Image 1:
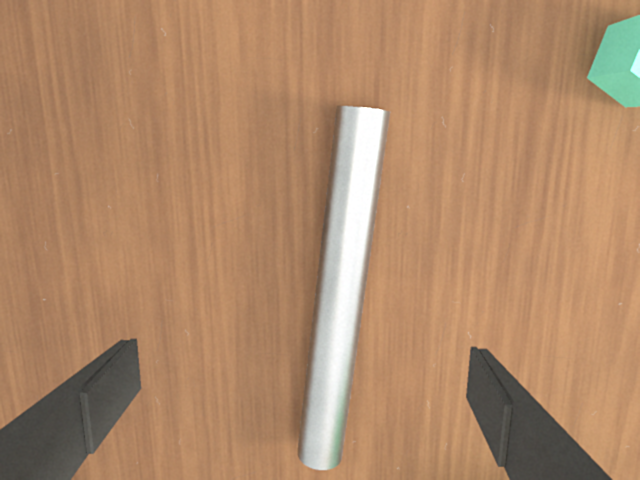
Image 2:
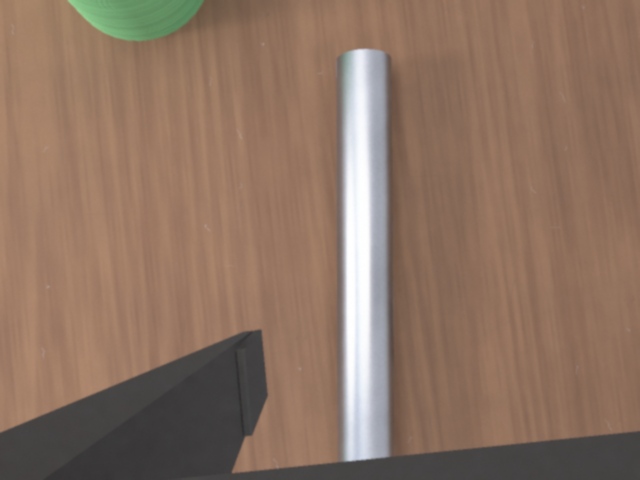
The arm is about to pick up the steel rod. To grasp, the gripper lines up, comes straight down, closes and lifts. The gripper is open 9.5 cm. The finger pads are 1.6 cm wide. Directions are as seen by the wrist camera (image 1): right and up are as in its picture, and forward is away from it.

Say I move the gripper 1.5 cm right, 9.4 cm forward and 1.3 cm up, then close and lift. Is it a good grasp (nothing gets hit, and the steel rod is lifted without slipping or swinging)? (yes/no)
no

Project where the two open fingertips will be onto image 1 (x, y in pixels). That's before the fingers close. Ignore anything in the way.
(241, 287) and (438, 291)

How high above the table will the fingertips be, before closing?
2.8 cm

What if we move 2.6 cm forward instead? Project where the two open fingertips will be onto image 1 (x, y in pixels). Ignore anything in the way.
(167, 344) and (444, 351)

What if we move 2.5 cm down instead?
(139, 448) and (467, 458)

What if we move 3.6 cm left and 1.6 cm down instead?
(16, 419) and (341, 428)

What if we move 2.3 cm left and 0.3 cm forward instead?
(67, 360) and (386, 369)

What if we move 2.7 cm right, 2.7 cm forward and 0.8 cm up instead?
(245, 321) and (521, 328)

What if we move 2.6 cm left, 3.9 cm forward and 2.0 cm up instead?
(108, 281) and (363, 287)

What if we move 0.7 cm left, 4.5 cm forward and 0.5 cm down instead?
(165, 345) and (412, 351)
